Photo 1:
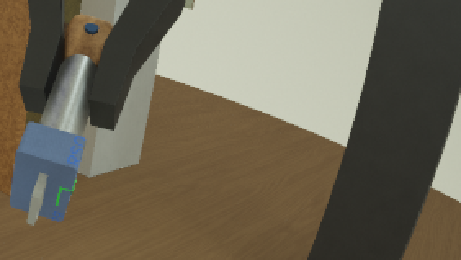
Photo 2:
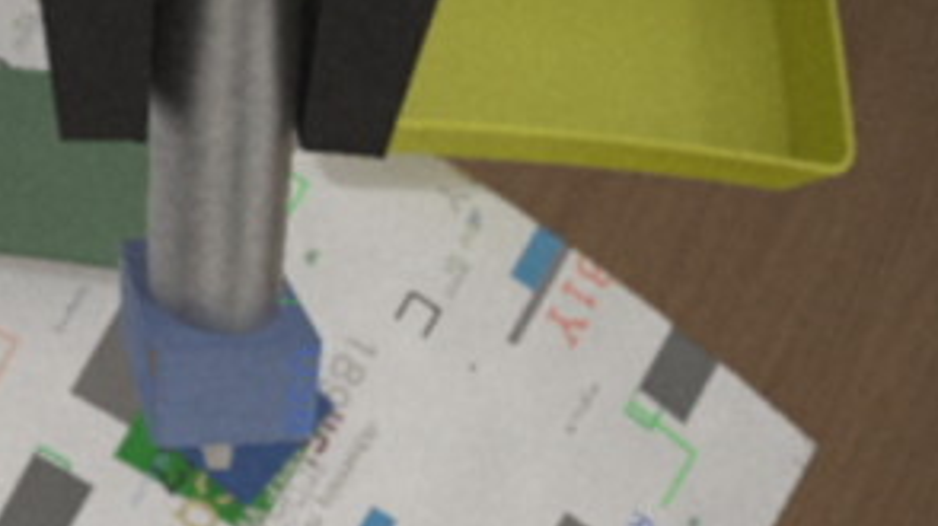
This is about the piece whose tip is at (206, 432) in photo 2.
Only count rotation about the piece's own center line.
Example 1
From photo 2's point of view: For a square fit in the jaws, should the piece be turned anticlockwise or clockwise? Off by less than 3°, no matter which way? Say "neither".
Clockwise
